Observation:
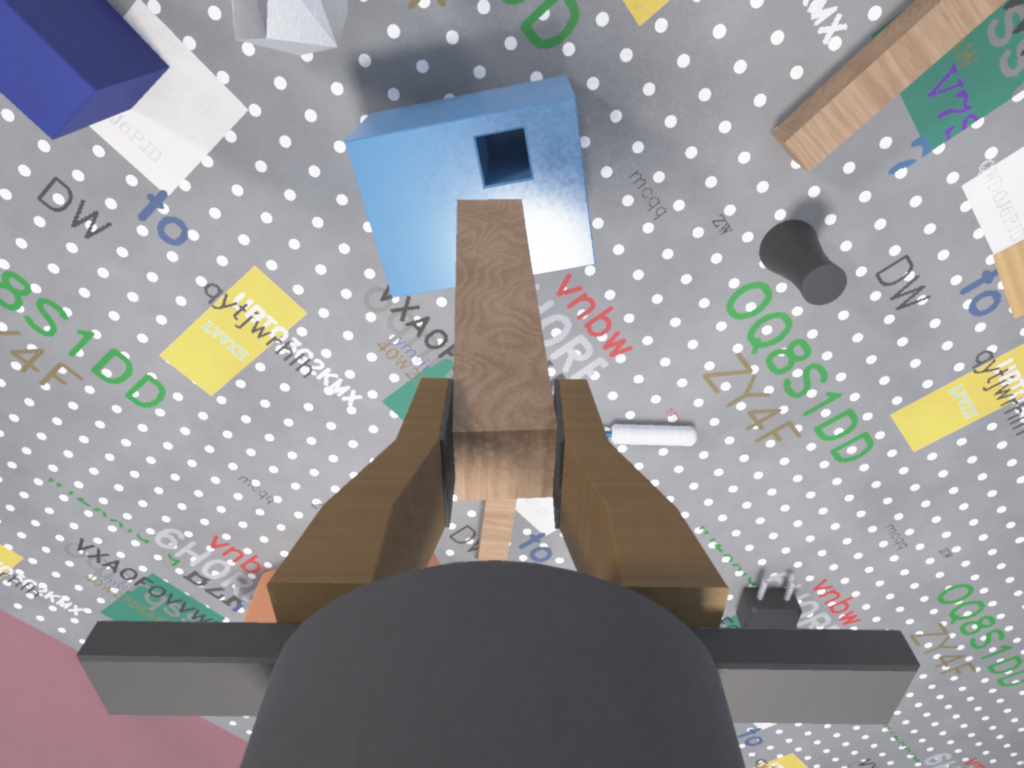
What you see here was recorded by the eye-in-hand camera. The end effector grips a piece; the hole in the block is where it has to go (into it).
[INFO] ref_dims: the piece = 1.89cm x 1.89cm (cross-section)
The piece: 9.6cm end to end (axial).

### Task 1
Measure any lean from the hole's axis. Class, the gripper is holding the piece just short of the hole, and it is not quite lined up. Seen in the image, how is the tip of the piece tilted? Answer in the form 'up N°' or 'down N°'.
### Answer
up 7°

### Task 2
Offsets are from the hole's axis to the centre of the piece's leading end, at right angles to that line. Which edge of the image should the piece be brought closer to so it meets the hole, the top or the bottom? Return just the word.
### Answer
top

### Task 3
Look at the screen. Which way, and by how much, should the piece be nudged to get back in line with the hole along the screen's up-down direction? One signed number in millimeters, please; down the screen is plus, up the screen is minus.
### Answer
-1.1 mm

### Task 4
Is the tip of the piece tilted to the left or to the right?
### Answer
The tip is tilted to the left.

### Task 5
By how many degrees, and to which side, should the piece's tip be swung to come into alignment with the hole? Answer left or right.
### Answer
4 degrees, right

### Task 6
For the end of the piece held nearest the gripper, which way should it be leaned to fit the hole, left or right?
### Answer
left

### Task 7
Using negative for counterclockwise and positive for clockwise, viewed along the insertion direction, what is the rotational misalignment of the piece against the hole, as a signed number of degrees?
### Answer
+11°

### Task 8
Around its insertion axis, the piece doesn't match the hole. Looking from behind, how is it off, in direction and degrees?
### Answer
Clockwise by 11°

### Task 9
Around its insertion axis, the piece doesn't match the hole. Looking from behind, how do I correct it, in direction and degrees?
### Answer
Counter-clockwise by 11°

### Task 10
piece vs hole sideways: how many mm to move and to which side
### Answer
3.0 mm, right

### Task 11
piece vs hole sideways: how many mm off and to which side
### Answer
3.0 mm, left

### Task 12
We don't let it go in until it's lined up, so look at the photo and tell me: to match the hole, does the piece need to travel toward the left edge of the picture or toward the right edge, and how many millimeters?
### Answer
Toward the right edge, 3.0 mm
